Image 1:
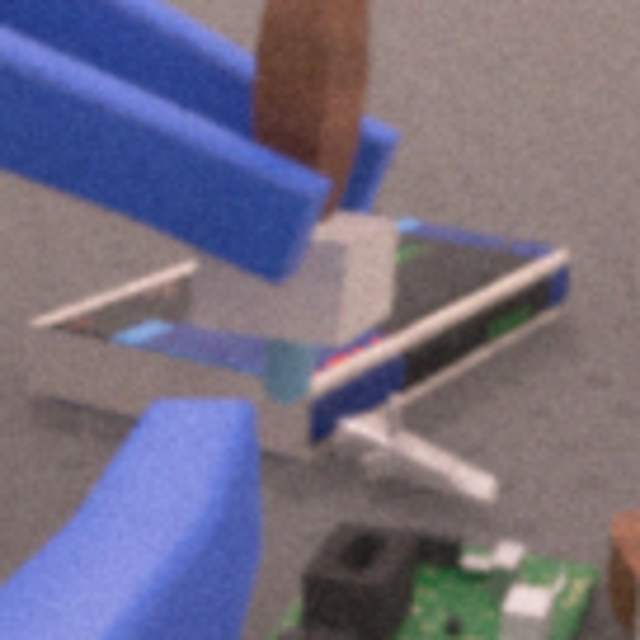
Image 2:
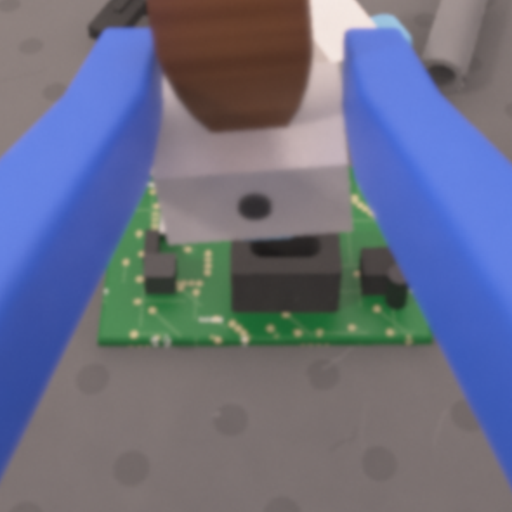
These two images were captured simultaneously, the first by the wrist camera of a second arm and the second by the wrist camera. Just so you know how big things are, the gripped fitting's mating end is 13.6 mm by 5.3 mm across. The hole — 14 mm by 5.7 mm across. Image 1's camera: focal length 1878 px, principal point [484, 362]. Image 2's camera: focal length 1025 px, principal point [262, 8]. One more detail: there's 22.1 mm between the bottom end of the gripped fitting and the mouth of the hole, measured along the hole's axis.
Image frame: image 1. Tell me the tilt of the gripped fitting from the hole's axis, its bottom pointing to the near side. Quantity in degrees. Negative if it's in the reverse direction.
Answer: 6
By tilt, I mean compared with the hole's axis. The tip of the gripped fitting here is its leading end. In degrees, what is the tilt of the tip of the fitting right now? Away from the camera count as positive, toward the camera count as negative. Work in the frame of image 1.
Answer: -6°
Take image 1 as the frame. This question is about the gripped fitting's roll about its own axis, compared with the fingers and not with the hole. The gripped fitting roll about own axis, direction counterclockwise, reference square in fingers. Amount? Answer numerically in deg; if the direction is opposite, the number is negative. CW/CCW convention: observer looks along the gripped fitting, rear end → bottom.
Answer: 0
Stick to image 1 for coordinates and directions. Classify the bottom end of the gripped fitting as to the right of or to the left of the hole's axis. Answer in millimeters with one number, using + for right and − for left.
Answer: -12.0
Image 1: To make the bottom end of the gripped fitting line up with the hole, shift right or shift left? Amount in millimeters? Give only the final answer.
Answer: right, 12.0 mm
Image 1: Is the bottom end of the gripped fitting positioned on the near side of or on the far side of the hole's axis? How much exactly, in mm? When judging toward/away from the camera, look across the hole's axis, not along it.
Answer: far side, 7.5 mm
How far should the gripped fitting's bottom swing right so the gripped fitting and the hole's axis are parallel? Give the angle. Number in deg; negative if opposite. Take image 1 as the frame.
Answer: 2
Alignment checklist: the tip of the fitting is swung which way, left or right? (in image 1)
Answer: left
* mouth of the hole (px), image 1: [361, 552]
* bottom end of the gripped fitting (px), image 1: [288, 395]
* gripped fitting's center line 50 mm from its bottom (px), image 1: [314, 63]
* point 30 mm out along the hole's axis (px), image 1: [370, 365]
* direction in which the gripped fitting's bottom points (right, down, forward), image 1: [-0.10, 0.97, 0.21]
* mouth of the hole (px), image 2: [285, 245]
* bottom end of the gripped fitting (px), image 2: [267, 229]
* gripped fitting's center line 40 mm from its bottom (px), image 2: [239, 52]
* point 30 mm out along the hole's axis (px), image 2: [288, 138]
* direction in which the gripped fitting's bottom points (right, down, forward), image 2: [0.10, 0.78, 0.62]
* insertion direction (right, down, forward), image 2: [0.00, 0.77, 0.63]
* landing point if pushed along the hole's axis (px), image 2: [266, 306]
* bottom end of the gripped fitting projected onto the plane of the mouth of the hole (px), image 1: [284, 529]
